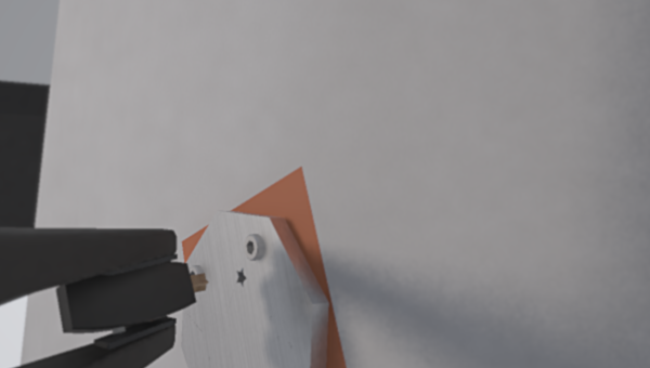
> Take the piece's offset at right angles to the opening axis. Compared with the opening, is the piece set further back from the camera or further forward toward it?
Further forward
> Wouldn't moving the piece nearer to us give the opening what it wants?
No
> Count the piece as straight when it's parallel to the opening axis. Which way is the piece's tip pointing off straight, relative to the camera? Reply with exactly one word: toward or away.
away
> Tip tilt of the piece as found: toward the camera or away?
As found, the tip is tilted 4.9° away from the camera.
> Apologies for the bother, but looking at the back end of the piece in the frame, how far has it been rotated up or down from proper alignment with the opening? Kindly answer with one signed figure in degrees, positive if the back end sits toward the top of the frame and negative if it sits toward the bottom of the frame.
-6.3°
